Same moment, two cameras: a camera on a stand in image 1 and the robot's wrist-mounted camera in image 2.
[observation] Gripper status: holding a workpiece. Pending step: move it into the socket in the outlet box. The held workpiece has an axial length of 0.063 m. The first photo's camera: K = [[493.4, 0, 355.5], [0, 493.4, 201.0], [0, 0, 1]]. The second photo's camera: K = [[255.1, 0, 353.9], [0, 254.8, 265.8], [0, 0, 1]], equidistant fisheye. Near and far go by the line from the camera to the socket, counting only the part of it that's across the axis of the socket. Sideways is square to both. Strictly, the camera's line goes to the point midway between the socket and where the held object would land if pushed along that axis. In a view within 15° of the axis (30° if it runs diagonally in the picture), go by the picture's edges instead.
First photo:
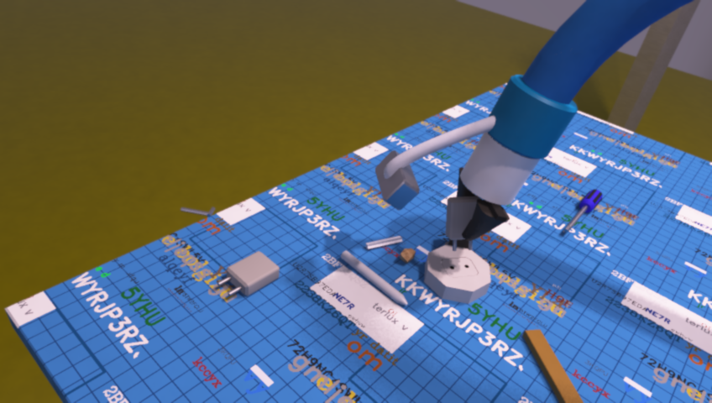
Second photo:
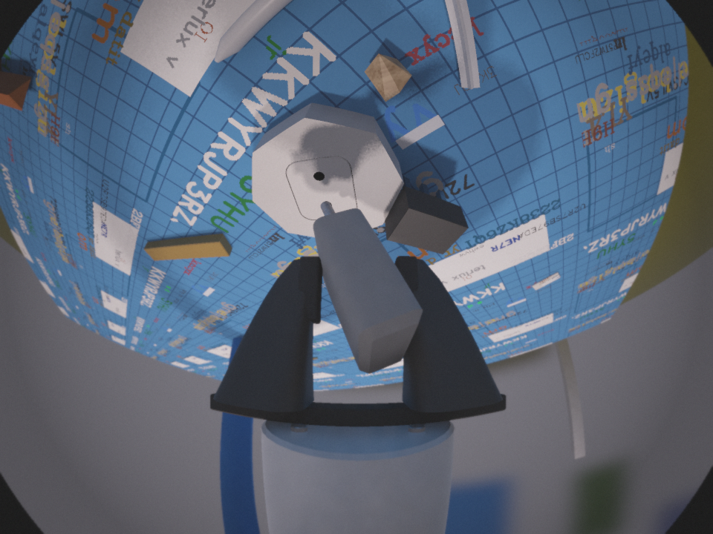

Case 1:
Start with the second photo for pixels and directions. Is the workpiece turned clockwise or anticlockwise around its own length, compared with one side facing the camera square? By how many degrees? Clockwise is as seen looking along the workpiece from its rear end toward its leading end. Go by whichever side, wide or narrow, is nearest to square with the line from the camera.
clockwise, 13.0°
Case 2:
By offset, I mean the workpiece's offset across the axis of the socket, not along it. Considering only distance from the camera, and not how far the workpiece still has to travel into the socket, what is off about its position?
It is too close to the camera
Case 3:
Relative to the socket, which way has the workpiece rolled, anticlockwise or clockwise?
clockwise
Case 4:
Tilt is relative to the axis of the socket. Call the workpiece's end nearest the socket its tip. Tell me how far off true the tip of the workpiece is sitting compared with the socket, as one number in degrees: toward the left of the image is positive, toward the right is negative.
20.3°
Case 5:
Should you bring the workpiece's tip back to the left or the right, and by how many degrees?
The right, 20.3°
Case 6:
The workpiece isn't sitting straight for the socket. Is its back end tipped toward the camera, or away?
Toward
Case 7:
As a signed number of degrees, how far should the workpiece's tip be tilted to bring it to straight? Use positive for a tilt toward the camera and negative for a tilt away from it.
+8.1°
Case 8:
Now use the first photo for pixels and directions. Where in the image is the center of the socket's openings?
(459, 267)
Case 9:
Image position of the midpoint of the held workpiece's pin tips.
(462, 250)
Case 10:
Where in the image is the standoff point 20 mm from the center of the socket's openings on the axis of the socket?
(463, 254)
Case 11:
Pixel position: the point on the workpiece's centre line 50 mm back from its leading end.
(464, 208)
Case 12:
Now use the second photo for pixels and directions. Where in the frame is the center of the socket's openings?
(323, 191)
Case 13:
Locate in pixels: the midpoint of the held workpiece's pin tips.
(327, 221)
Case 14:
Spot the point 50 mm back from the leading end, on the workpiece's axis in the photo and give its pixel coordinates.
(373, 319)
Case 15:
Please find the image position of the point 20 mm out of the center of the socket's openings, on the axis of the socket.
(318, 219)
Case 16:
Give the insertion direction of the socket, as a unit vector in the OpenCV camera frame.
[0.01, -0.82, 0.57]
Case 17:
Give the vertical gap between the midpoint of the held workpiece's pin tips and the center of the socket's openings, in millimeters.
22.8 mm
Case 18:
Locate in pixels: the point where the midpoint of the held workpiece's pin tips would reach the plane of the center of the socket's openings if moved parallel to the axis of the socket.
(331, 189)
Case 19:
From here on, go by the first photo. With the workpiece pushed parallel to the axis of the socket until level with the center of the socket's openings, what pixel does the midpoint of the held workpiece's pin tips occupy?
(457, 264)
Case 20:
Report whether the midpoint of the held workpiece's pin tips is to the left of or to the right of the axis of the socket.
left
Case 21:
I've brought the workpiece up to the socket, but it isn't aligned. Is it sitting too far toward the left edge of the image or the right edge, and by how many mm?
The left edge, 2.9 mm
